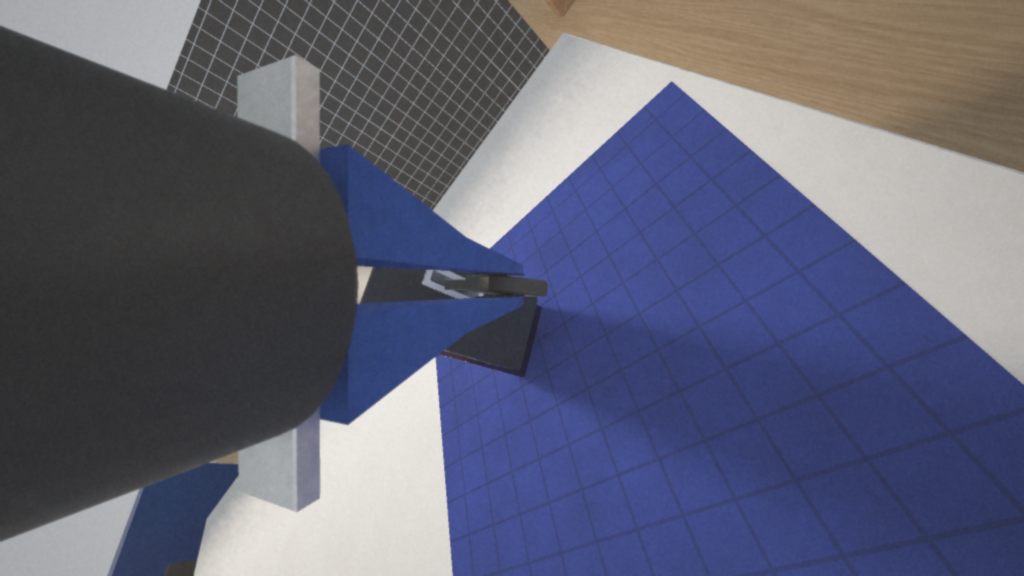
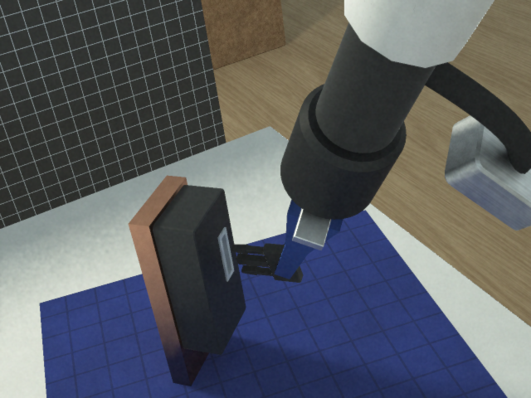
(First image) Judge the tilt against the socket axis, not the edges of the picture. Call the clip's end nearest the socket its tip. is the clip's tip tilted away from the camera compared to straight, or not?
yes

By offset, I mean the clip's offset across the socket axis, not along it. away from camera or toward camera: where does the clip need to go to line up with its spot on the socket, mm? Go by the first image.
toward camera, 2.7 mm

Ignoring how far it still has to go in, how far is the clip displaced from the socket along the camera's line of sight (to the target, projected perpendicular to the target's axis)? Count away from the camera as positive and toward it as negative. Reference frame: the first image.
+2.7 mm

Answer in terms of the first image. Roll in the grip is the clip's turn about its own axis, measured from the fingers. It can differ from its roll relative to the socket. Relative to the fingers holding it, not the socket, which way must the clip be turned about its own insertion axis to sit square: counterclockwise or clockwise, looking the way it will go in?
Counterclockwise

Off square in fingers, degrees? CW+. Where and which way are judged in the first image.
+4°

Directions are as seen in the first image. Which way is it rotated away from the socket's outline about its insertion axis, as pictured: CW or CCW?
CCW
